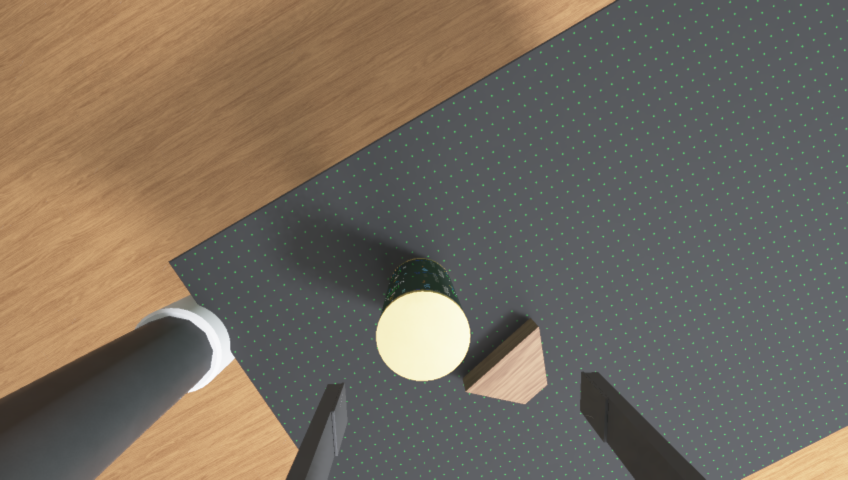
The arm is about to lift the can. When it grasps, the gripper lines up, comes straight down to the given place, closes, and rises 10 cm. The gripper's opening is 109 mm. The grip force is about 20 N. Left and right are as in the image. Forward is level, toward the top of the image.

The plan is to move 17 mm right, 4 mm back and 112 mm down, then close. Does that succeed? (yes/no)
no
